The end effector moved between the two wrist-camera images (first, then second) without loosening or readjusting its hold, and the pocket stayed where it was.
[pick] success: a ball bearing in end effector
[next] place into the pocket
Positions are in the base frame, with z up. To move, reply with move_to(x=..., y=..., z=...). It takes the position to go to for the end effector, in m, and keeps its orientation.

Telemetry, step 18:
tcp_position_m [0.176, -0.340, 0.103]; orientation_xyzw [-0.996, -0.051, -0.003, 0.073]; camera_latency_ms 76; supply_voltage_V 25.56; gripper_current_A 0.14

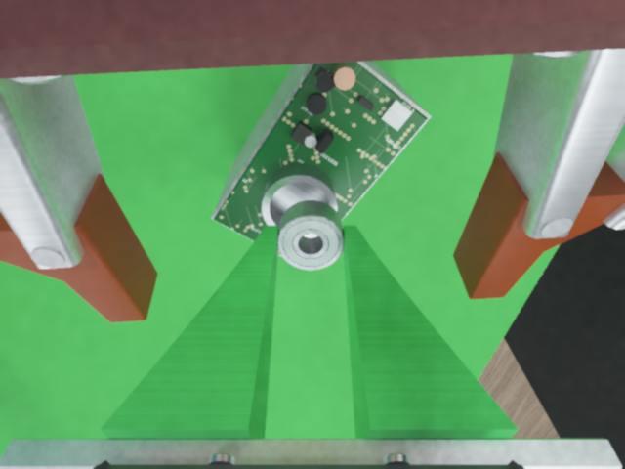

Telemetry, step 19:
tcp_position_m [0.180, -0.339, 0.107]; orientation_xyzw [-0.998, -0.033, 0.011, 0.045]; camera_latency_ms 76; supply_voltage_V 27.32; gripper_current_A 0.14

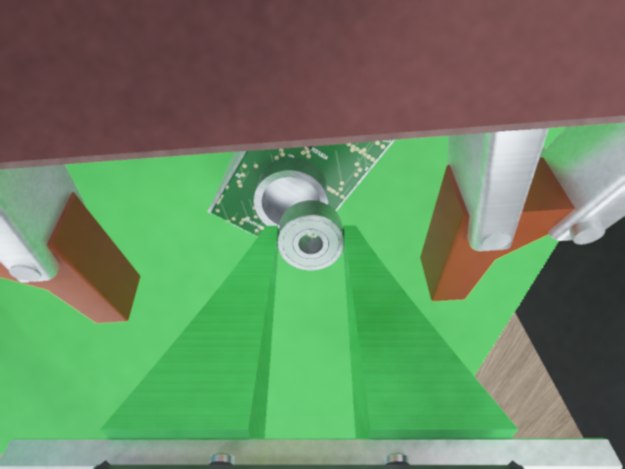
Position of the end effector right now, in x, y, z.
[0.180, -0.339, 0.107]
